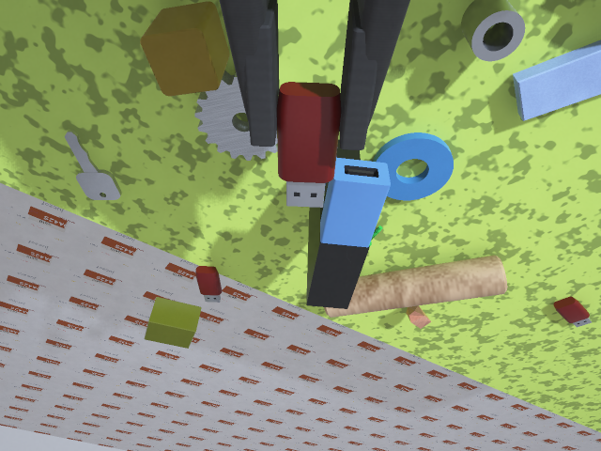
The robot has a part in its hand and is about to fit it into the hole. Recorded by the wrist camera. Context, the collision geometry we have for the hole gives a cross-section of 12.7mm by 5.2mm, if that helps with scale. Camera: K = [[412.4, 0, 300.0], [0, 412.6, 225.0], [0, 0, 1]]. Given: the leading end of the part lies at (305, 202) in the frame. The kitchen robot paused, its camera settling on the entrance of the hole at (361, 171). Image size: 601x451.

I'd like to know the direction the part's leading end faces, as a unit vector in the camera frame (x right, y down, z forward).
[-0.02, 0.66, 0.75]
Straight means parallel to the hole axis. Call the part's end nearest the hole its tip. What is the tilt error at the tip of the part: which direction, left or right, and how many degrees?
Right, 4°
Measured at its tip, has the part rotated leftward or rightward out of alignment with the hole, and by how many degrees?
Rightward, 4°
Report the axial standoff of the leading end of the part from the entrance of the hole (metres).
0.0007
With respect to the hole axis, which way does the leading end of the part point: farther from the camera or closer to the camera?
farther
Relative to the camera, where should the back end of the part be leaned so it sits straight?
Away from the camera
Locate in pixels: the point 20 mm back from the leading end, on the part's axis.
(307, 154)
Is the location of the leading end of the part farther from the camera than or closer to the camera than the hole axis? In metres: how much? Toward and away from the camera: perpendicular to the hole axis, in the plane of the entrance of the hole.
0.0234 m closer
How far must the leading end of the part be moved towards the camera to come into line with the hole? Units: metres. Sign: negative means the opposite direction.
-0.0234
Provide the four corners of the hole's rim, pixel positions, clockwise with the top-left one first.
(344, 164), (377, 168), (379, 177), (344, 174)
